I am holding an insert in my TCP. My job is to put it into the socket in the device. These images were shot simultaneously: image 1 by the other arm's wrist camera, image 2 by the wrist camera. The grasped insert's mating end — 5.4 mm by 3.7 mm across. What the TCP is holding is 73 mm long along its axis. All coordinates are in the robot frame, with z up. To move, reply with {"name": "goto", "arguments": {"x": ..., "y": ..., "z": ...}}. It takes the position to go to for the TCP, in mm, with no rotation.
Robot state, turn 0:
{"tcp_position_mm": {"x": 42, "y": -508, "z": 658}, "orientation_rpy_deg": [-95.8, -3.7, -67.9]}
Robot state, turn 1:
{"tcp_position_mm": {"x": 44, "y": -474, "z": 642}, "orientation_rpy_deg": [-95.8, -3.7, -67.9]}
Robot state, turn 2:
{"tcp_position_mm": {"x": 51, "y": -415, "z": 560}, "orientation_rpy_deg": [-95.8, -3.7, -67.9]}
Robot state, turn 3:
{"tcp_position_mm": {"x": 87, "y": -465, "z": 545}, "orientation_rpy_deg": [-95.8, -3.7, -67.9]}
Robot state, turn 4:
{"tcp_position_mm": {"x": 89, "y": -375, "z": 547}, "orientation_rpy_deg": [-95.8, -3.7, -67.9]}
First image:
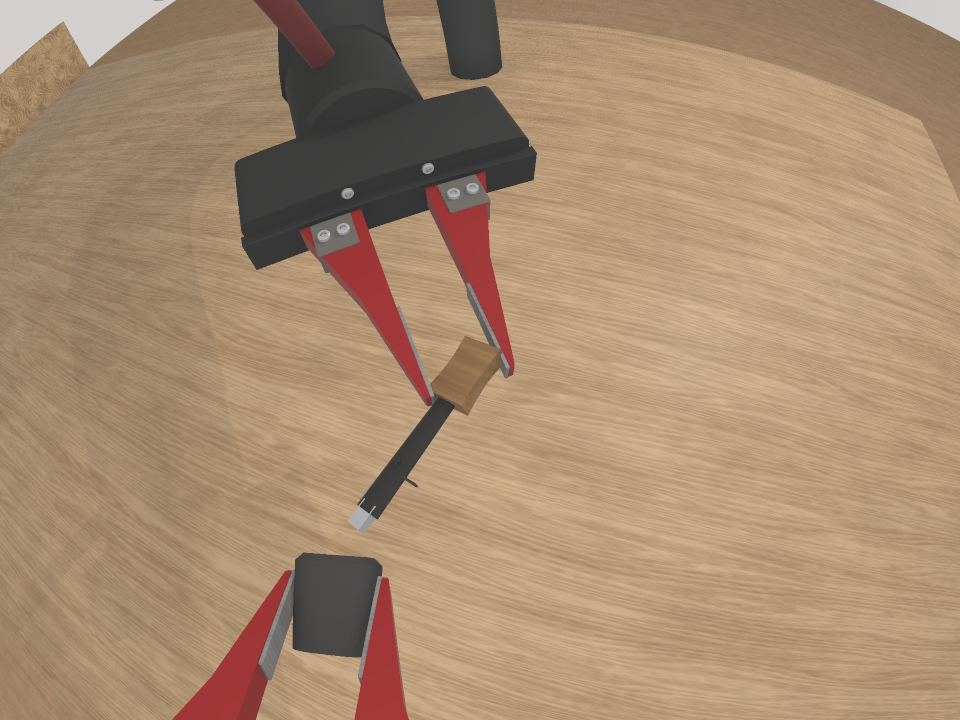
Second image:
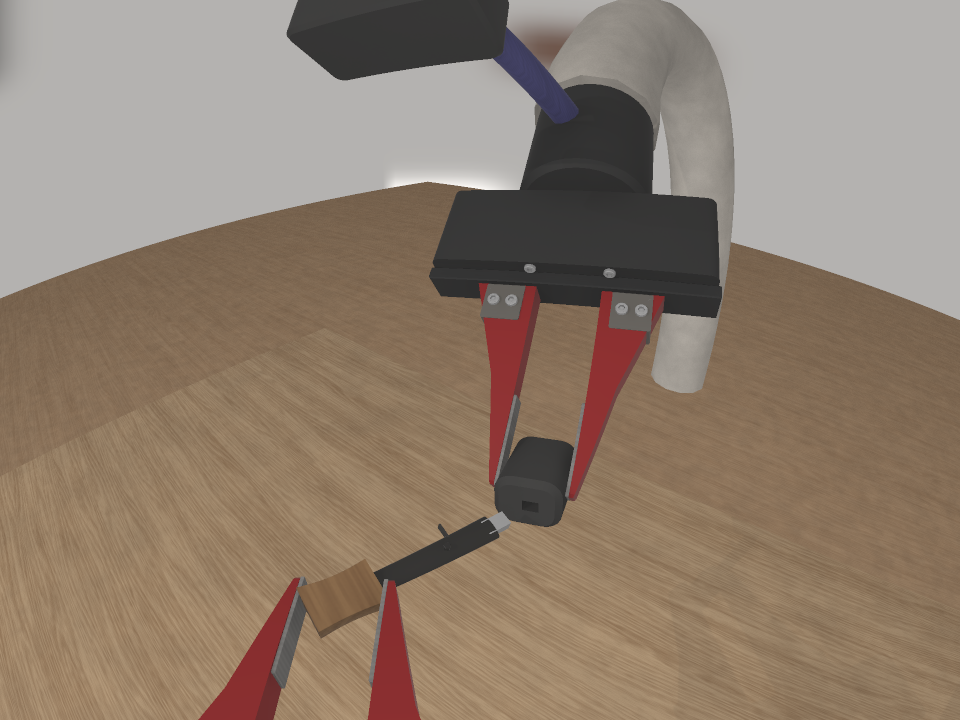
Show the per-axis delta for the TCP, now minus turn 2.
{"x": 38, "y": 40, "z": -13}
